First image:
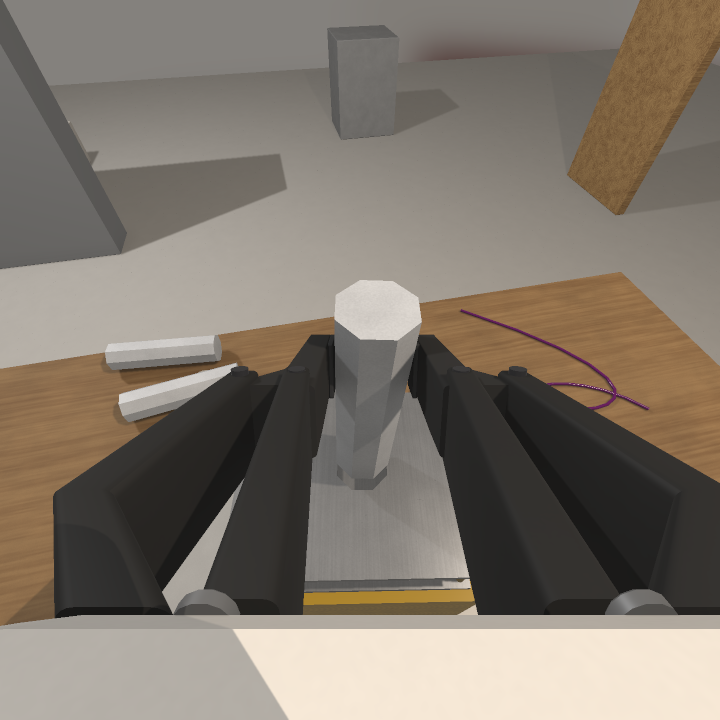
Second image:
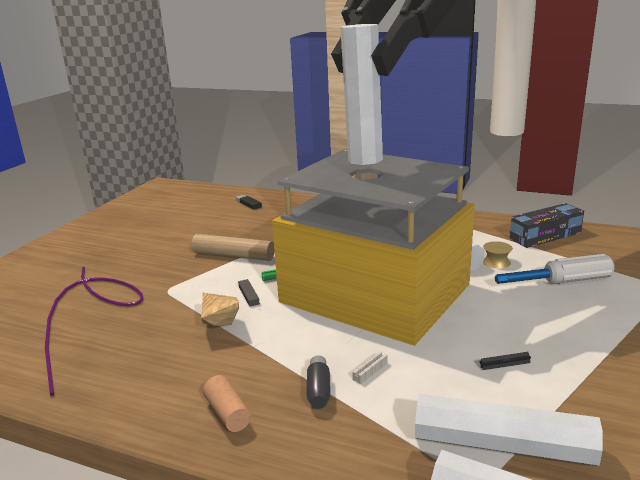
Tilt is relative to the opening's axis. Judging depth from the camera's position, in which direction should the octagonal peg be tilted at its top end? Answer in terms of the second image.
Toward the camera's position
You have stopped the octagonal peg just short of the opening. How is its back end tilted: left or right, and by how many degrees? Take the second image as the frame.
Left, 1.9°
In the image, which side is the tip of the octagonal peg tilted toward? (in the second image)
Right
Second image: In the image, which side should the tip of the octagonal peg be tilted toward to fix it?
Left
